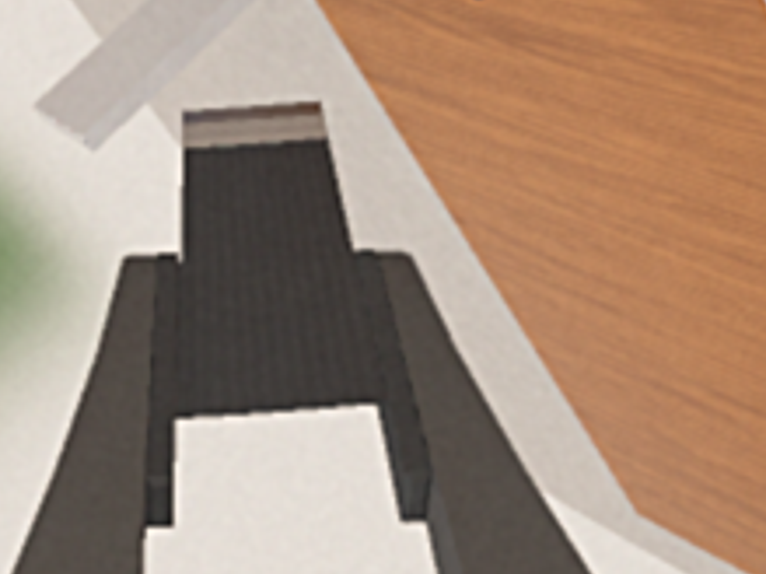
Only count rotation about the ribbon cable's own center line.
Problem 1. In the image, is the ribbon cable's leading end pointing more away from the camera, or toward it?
away
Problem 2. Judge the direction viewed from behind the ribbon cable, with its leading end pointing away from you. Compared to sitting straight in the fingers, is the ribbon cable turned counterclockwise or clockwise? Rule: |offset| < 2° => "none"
counterclockwise
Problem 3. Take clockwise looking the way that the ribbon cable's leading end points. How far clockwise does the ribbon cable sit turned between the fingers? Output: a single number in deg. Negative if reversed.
-4
